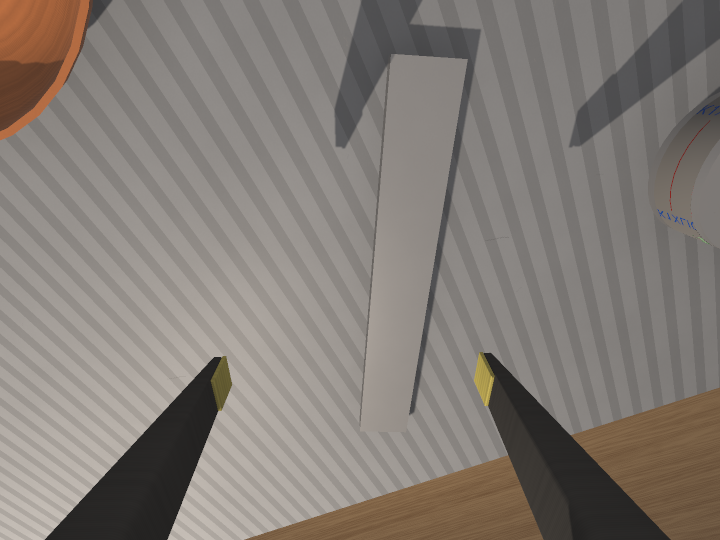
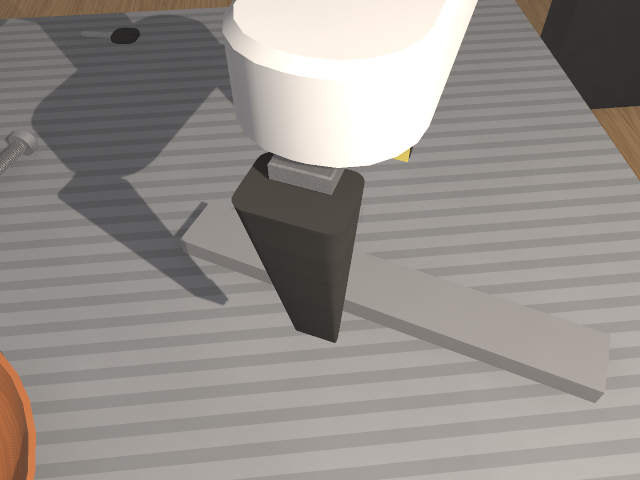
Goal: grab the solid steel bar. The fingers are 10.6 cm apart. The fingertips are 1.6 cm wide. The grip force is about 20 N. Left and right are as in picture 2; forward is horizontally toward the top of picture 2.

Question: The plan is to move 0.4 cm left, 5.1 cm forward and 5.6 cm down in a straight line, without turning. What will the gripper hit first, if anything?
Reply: Nothing
